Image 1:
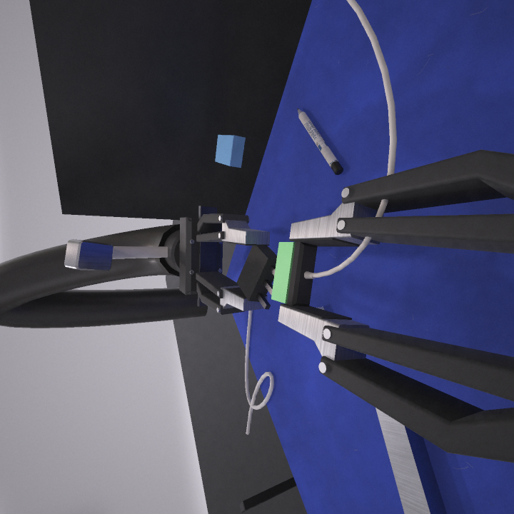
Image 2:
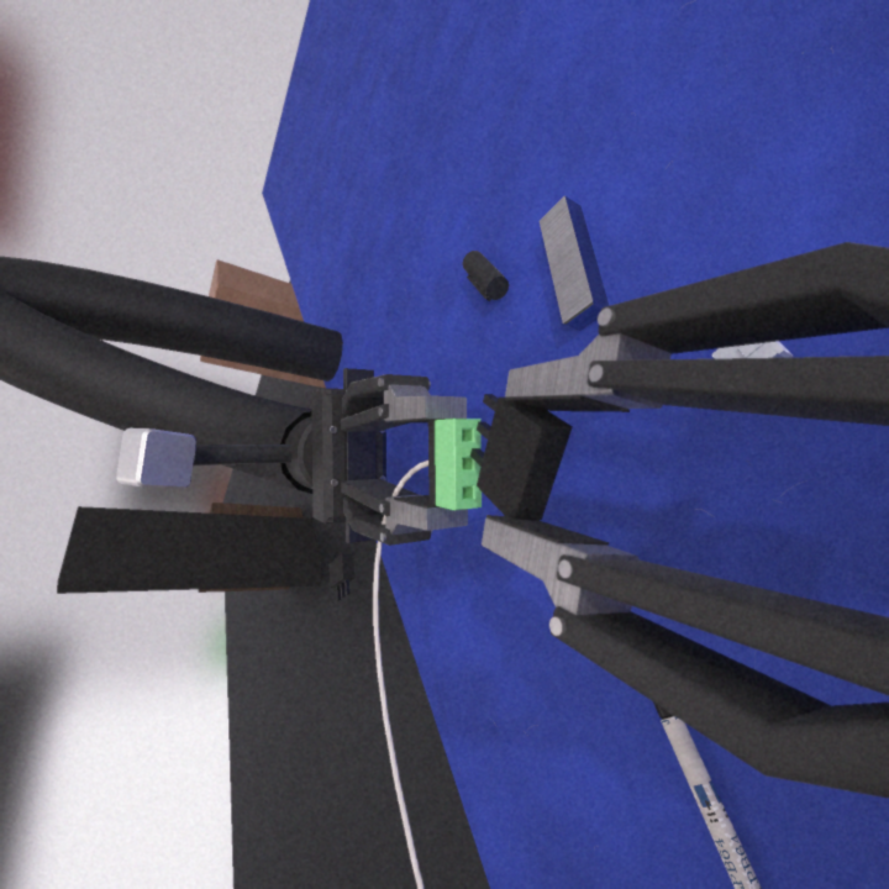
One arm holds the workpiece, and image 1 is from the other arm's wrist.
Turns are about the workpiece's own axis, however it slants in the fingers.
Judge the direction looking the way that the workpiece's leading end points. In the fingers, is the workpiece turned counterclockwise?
Yes
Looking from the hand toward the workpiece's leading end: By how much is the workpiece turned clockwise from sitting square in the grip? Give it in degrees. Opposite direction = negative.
-12
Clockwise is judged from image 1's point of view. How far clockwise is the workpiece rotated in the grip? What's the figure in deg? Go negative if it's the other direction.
12
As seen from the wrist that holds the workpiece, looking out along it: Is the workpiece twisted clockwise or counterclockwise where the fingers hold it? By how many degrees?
Counterclockwise, 12°
